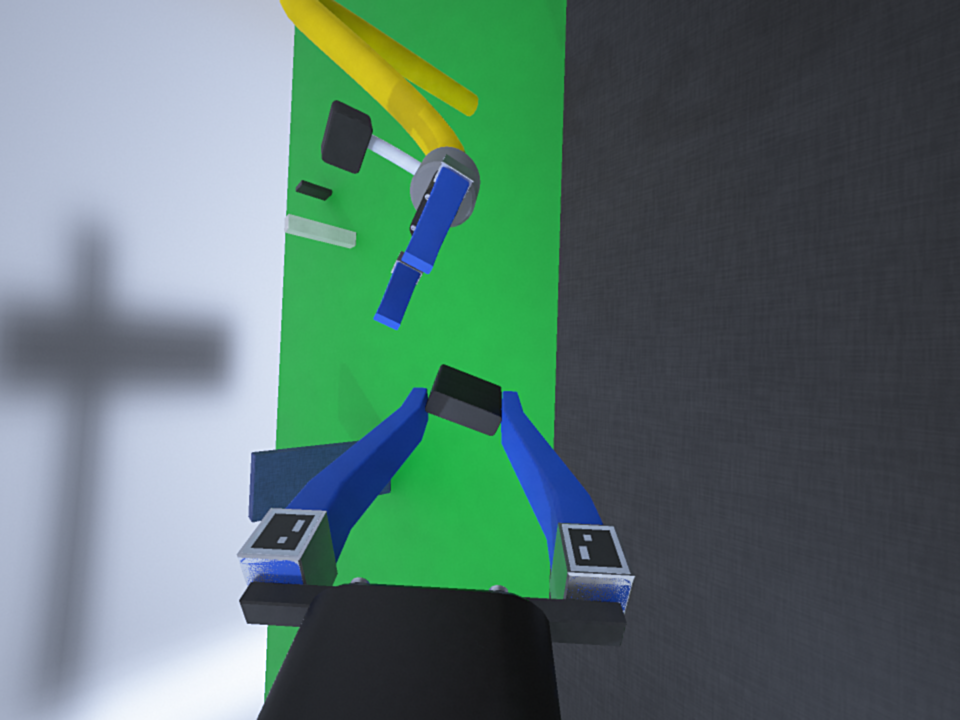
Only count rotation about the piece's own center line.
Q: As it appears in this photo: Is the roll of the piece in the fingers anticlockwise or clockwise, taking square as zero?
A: Clockwise
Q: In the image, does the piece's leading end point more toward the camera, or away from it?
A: Away
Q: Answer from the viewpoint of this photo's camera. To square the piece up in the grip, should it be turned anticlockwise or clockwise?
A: Anticlockwise
